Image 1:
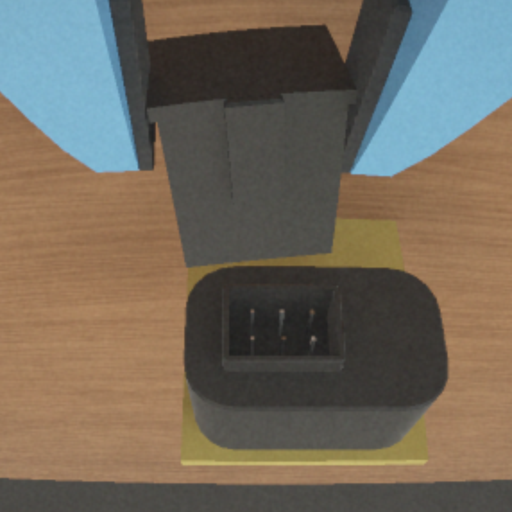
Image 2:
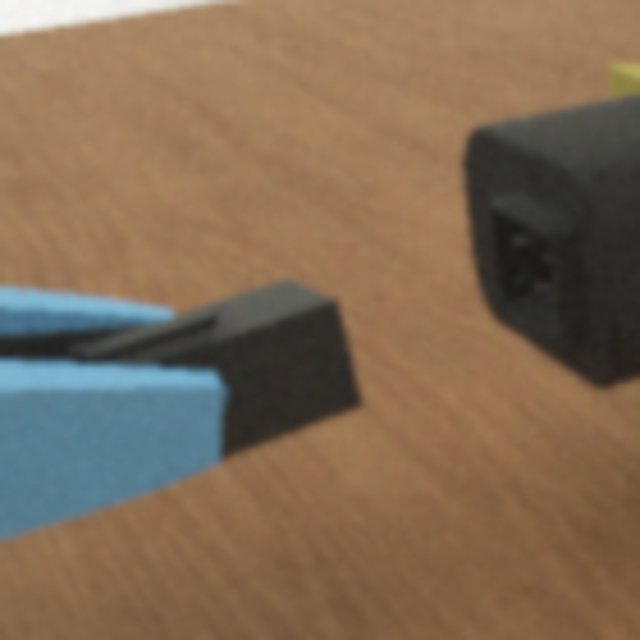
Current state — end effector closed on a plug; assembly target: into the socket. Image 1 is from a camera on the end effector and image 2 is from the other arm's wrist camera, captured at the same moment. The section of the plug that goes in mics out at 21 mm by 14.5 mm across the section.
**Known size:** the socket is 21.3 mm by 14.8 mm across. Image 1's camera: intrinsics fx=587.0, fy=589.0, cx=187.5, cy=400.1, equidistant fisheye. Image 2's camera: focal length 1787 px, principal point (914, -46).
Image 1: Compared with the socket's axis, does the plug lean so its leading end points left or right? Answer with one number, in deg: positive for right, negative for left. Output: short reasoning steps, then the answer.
Leading end at (253, 223)
20 mm back along its center line: (247, 118)
If it were straight, that would be at (254, 126)
The difference has a component of 7.0 px left
At about 8.12 px/mm, that's 7.0 / 8.12 = 0.9 mm
Its tail end leans asin(0.9 / 20) = 3° that way, so its leading end points right
=> 3
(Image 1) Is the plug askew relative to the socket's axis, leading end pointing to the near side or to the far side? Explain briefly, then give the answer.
If it were straight, the plug would be seen about 38° from end-on
It's seen about 42° from end-on
Its tail end leans 42 - 38 = 4° to the far side, so its leading end points to the near side
=> Near side
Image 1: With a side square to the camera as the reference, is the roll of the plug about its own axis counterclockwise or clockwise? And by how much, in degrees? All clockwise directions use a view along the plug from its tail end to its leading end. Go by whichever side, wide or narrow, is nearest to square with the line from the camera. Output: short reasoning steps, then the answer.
Across its leading end, its midline runs from (183, 231) to (321, 217)
Square to the camera, that would run from (183, 226) to (322, 222)
So it's rolled about 5° counterclockwise
=> 5 degrees counterclockwise
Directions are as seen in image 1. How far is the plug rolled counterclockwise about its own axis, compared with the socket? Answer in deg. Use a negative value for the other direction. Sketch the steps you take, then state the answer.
Across its leading end, its midline runs from (183, 231) to (321, 217)
Matched to the socket, that would run from (183, 226) to (322, 222)
So it's rolled about 6° counterclockwise
=> 6
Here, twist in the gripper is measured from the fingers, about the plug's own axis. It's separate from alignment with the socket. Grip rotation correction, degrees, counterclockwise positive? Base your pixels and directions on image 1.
-4°
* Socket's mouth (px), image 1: (283, 321)
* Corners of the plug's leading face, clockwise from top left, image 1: (181, 198), (312, 184), (331, 254), (186, 269)
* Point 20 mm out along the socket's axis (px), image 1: (290, 264)
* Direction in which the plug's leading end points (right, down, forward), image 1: [0.12, 0.42, 0.90]
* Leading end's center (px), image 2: (325, 340)
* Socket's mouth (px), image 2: (524, 272)
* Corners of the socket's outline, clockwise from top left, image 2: (491, 208), (548, 239), (558, 340), (501, 303)
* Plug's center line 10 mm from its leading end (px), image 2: (250, 366)
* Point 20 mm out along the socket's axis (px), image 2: (388, 307)
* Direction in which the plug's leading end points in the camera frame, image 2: [0.79, -0.22, 0.57]
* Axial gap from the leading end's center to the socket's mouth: 30.6 mm
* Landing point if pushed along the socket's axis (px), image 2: (541, 284)
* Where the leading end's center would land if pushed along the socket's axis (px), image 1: (251, 320)
